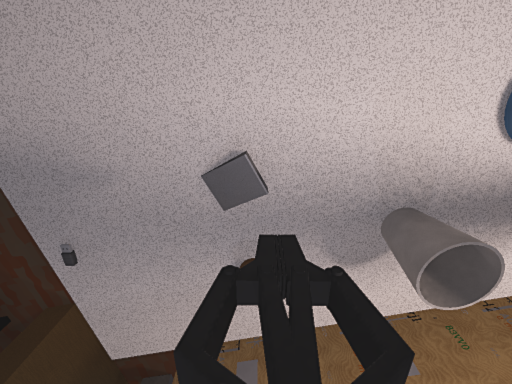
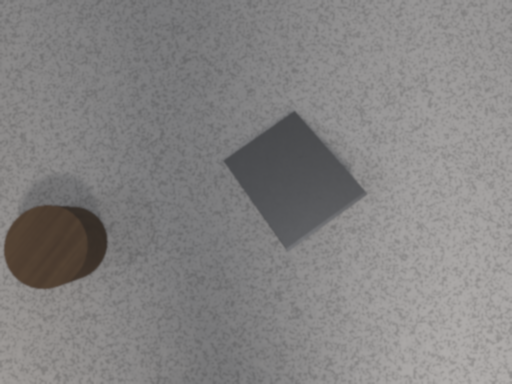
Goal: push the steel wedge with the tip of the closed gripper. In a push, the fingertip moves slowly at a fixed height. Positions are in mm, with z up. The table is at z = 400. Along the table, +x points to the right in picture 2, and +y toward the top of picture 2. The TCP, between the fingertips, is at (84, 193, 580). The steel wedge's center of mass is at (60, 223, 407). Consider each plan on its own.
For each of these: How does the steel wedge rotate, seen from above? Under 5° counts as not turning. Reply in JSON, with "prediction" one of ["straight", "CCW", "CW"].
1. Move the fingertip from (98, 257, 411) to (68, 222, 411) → {"prediction": "CW"}
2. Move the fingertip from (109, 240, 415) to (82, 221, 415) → {"prediction": "CW"}
